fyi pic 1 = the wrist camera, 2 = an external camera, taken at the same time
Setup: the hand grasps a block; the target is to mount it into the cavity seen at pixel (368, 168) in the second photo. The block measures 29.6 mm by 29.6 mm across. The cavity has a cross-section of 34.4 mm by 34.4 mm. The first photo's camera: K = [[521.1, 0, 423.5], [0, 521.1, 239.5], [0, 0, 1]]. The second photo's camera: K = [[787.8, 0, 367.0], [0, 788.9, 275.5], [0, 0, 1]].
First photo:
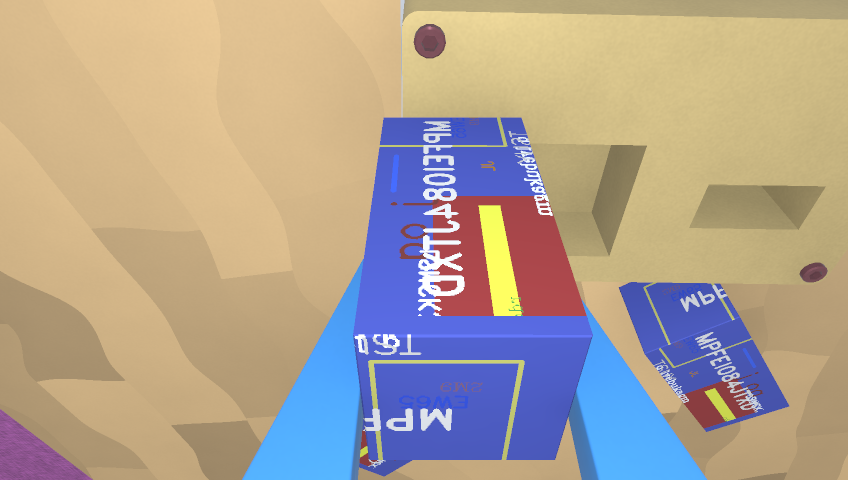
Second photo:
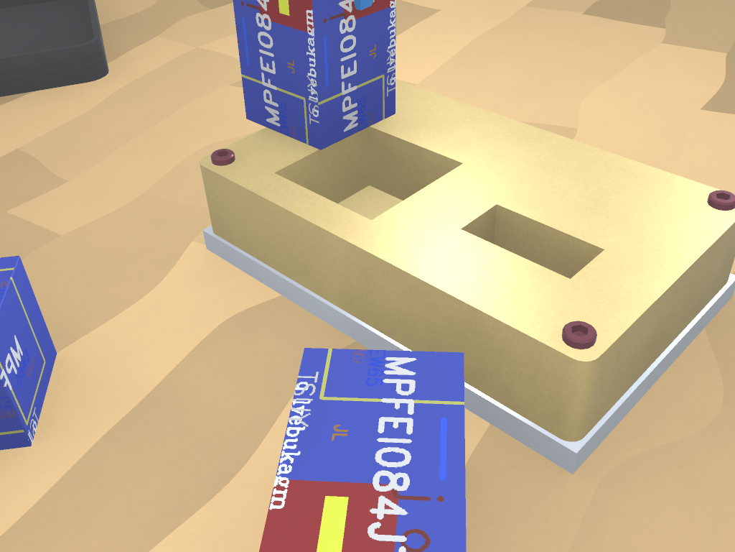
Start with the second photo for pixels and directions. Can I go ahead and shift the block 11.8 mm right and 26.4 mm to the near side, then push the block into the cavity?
Yes. It's already straight, so go ahead.
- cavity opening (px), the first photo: [557, 204]
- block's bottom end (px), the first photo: [450, 176]
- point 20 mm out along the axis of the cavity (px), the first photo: [575, 259]
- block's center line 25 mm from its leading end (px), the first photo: [455, 243]
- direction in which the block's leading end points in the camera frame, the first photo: [0.00, -0.62, 0.78]
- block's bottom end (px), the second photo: [321, 116]
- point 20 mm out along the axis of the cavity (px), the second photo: [365, 95]
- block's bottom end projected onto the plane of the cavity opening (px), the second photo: [321, 124]
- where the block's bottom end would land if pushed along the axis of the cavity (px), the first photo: [449, 170]
